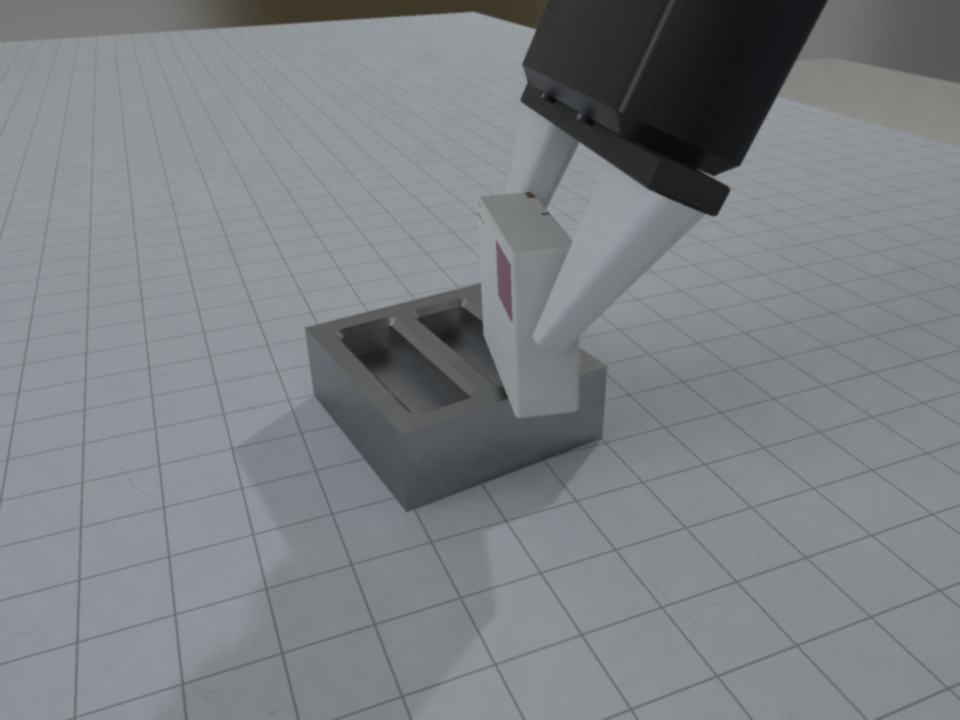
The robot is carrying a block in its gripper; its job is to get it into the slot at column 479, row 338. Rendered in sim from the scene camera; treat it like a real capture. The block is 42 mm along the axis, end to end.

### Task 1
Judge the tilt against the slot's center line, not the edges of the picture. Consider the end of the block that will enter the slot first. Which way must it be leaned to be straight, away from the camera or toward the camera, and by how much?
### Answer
Away from the camera, 3°
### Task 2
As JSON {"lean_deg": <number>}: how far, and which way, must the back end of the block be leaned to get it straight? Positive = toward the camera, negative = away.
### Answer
{"lean_deg": 3}
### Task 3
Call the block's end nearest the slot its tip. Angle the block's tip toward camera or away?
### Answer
away
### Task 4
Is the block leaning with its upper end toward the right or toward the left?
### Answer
Its upper end is leaning toward the left.
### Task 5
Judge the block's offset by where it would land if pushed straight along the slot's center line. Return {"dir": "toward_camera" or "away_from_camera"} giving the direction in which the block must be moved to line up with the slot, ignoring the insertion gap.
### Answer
{"dir": "away_from_camera"}
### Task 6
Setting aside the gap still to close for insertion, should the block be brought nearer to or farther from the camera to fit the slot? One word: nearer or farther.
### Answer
farther
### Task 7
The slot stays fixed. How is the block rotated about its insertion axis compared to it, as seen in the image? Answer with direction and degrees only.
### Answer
clockwise 22 degrees
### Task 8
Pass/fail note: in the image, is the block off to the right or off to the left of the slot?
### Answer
Off to the right
